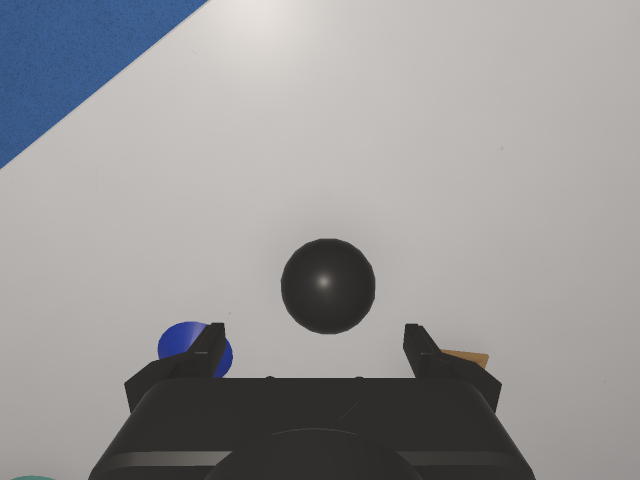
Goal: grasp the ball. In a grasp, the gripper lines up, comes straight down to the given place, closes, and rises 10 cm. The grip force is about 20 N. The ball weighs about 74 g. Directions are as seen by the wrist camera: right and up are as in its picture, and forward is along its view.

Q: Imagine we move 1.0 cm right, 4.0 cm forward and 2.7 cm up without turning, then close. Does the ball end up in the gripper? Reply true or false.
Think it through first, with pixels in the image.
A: Open fingertips: (258, 278) and (402, 278)
Their height above the table: 2.1 cm
Way in: clear.
The fingers overlap it by 4.1 cm from their tips.
Width at the pads: 6.1 cm
Once gripped, the pads press on it head-on.
Weight: about 74 g
Center of mass: (328, 285), 0.0 cm horizontally from the middle of where it's gripped
The pads can hold that.
Answer: true

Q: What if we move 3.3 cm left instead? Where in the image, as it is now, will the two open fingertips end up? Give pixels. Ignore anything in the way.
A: (166, 335) and (344, 335)

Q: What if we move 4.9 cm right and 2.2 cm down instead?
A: (314, 375) and (491, 375)

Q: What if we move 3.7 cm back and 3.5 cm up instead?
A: (199, 280) and (426, 281)

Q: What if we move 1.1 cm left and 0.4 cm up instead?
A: (205, 327) and (384, 328)

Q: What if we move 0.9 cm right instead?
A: (242, 335) and (420, 336)

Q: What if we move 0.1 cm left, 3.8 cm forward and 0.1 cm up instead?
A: (242, 316) and (387, 317)

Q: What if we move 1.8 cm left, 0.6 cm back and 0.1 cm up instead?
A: (188, 336) and (373, 337)

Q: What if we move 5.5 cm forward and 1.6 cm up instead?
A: (248, 289) and (383, 290)
